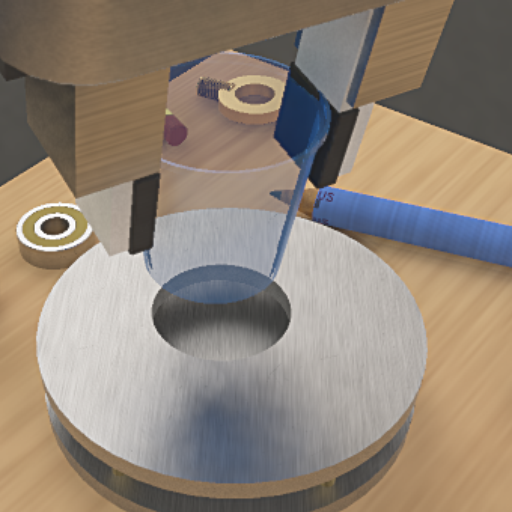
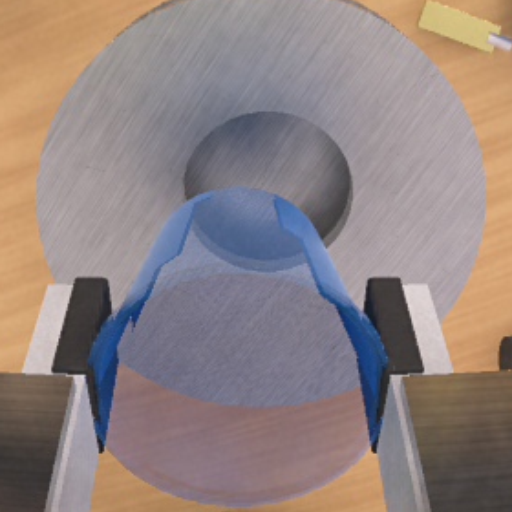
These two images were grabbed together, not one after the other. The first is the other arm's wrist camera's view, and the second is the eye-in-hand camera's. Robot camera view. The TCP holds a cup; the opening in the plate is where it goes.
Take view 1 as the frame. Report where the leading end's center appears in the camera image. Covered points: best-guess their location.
(212, 255)

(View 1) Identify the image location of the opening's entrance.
(221, 310)

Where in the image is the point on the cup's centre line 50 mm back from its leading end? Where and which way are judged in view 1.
(221, 109)

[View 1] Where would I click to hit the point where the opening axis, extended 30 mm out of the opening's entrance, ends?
(222, 238)

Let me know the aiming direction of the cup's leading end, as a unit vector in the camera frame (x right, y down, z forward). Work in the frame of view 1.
[0.00, 0.66, 0.75]

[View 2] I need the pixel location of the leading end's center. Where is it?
(237, 266)

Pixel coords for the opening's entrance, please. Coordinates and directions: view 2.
(267, 194)

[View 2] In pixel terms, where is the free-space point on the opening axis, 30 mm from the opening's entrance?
(269, 240)

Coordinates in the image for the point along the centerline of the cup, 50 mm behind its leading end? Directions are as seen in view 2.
(237, 399)

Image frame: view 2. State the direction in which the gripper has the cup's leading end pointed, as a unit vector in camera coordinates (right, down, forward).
[0.00, -0.34, 0.94]

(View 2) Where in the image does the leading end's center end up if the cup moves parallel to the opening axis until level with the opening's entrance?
(240, 215)

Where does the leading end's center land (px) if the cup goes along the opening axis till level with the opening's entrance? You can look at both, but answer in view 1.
(211, 329)

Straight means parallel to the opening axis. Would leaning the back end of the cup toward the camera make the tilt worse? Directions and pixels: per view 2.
No

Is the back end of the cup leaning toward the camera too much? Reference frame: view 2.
No

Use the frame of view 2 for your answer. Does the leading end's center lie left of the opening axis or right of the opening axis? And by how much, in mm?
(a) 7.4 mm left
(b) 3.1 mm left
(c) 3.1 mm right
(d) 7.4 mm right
a

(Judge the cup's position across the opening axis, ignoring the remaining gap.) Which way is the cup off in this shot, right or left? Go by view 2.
It's off to the left.

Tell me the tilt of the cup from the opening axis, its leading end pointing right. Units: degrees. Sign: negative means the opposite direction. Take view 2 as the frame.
-1

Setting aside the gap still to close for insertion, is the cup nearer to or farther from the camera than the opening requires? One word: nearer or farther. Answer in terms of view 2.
farther

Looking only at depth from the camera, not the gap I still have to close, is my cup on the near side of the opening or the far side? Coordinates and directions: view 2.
It's on the far side.
